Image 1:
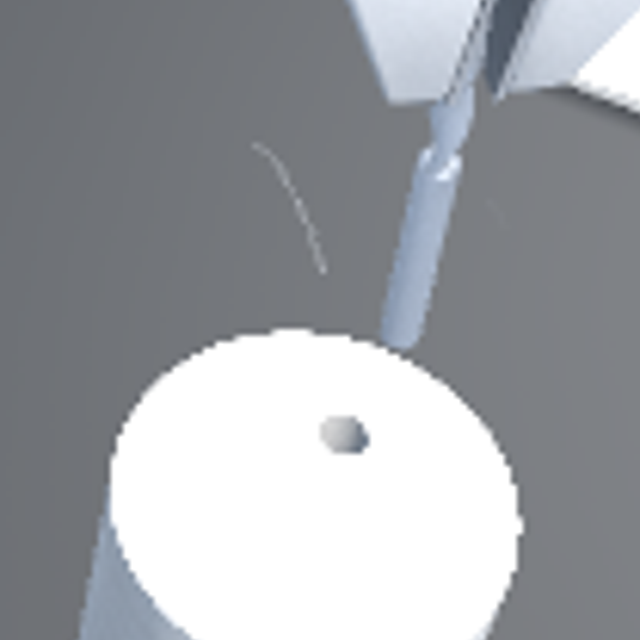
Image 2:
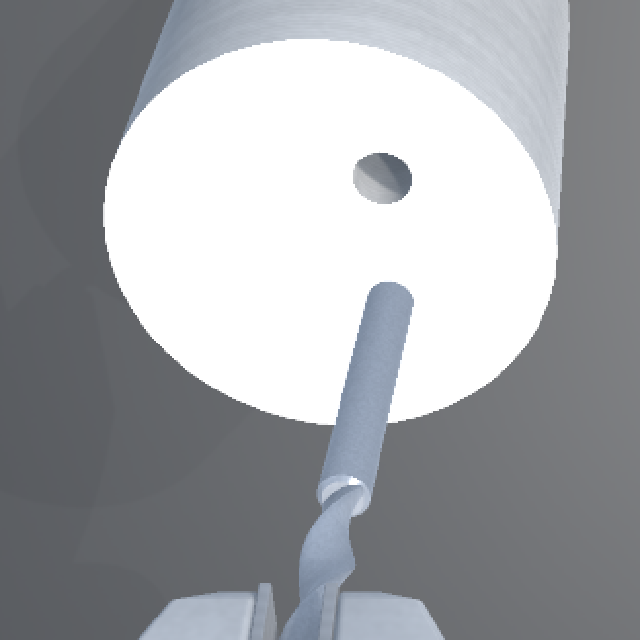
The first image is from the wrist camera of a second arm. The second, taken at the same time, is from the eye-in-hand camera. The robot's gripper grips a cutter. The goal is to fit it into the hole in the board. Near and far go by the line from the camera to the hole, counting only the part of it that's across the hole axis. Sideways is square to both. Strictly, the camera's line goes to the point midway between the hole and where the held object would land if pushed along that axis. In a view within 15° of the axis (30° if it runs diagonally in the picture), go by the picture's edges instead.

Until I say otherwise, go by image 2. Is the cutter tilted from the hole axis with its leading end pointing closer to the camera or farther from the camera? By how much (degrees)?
Farther, 2°
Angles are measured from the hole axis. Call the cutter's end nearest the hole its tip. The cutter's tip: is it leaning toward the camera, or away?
away
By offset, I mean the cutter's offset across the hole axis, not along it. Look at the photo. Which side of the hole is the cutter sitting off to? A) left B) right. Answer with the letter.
B
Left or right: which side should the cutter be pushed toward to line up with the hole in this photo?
left
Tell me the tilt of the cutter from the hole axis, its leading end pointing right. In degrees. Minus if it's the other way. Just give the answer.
+2
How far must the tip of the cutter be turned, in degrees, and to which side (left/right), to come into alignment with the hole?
2 degrees, left
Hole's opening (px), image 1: (343, 435)
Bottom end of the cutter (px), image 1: (399, 335)
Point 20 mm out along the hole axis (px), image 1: (379, 317)
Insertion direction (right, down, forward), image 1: [-0.03, 0.59, 0.81]
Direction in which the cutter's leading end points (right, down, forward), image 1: [0.01, 0.61, 0.79]
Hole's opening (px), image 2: (382, 178)
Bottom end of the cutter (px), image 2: (390, 298)
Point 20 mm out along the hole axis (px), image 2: (357, 313)
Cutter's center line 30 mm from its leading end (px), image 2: (333, 538)
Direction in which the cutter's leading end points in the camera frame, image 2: [0.06, -0.62, 0.78]
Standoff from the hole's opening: 17 mm
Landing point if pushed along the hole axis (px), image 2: (409, 183)
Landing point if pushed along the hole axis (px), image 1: (367, 436)
